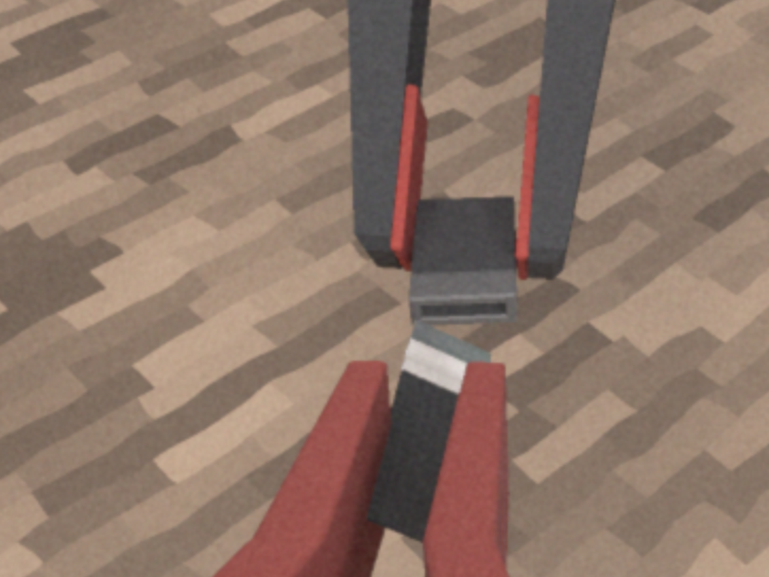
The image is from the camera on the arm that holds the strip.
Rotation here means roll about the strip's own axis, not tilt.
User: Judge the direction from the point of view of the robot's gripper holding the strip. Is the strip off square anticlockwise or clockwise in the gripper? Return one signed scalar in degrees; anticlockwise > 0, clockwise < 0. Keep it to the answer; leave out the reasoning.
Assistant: -29

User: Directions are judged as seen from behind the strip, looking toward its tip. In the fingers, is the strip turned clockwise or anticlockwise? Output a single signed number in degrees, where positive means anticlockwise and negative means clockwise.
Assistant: -29

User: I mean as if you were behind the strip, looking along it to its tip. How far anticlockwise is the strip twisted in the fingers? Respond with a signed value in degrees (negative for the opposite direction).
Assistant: -29

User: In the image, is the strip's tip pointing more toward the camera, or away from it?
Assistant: Away

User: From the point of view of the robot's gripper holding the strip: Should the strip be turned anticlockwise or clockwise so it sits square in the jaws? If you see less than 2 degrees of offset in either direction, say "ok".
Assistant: Anticlockwise
